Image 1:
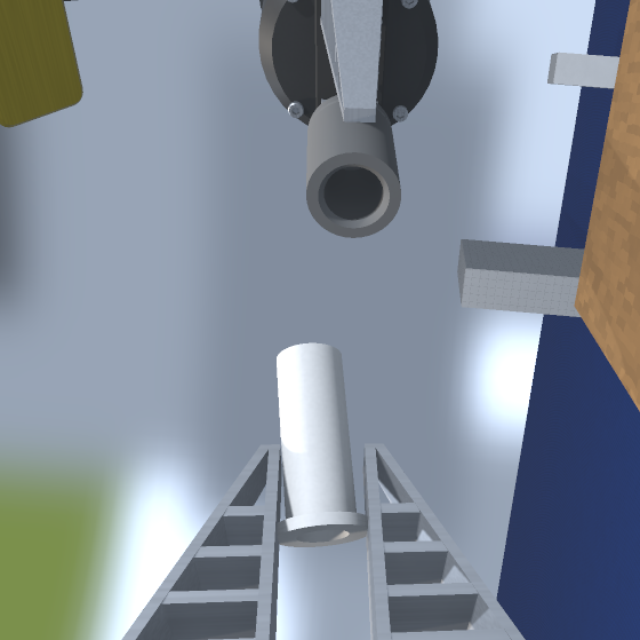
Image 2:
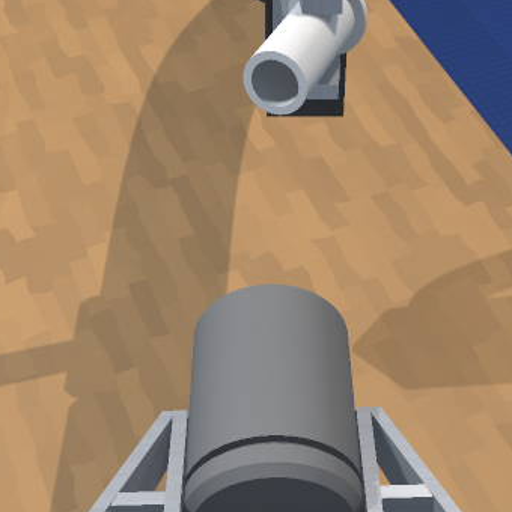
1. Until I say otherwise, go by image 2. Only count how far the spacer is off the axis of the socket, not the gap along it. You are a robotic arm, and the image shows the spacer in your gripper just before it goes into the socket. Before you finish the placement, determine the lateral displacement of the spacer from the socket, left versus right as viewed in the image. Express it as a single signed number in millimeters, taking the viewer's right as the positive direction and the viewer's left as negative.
+1.3 mm
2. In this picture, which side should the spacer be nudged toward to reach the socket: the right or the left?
It should be nudged toward the left.
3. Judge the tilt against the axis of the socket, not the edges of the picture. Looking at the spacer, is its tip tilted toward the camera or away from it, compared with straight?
toward
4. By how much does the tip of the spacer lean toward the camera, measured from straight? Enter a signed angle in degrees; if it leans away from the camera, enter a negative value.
4°
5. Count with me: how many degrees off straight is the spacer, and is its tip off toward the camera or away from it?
4 degrees, toward the camera.
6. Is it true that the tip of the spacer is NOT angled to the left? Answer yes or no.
no
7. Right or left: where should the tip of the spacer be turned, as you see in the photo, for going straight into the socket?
right
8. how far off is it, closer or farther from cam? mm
closer, 9.8 mm
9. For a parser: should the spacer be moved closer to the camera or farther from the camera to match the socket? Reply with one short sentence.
It should be moved farther from the camera.
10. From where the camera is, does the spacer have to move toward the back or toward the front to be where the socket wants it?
back
